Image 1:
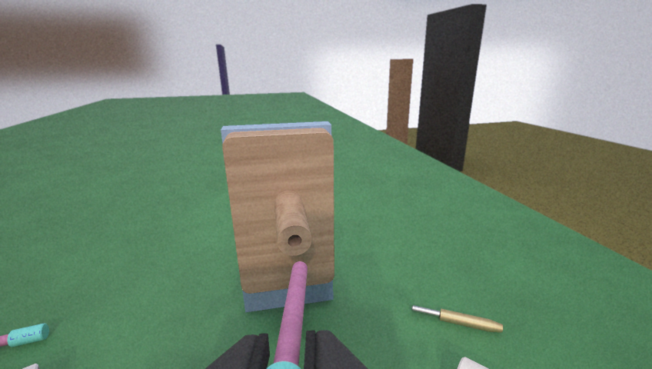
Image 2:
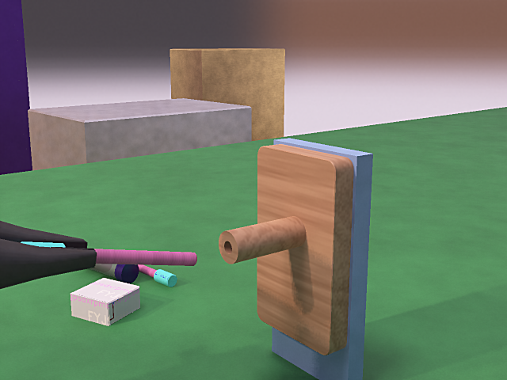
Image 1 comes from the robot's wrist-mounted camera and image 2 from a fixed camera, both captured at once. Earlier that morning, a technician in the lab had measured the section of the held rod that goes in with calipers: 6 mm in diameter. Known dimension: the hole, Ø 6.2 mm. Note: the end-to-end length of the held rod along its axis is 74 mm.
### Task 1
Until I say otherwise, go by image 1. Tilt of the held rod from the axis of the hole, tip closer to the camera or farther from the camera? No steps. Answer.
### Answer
farther

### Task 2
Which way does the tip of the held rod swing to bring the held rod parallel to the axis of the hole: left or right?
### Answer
left

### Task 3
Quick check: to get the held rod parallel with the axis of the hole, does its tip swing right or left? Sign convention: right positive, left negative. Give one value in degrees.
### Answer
-8

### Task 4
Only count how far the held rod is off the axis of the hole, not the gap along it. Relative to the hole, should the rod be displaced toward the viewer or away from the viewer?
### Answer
Toward the viewer

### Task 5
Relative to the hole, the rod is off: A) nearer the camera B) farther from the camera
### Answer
B
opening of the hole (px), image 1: [294, 240]
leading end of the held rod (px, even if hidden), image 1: [300, 267]
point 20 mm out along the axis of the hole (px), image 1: [299, 267]
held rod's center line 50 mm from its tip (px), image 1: [287, 356]
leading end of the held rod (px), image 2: [195, 259]
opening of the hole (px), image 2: [228, 247]
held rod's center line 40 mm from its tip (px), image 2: [106, 256]
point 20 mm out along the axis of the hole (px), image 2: [190, 256]
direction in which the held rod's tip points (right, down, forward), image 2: [0.86, 0.08, 0.50]
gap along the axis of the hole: 18.1 mm
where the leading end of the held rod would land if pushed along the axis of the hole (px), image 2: [228, 251]
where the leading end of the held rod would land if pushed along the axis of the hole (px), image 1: [295, 243]
